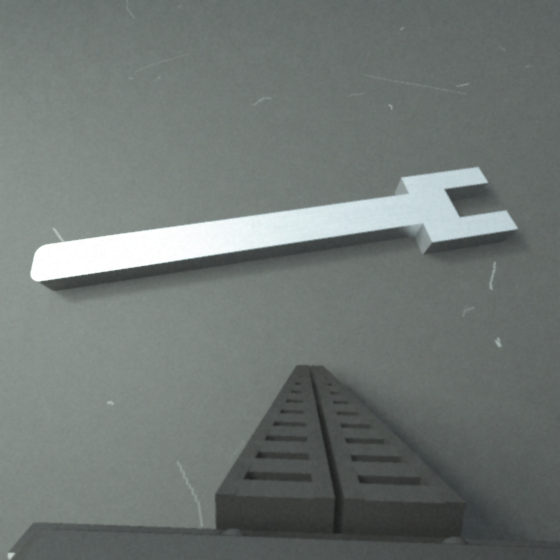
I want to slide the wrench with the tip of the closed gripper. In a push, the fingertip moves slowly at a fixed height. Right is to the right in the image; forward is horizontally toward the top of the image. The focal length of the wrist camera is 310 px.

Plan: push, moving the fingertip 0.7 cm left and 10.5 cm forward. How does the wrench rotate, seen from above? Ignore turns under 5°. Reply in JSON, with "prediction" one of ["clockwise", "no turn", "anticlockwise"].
{"prediction": "clockwise"}
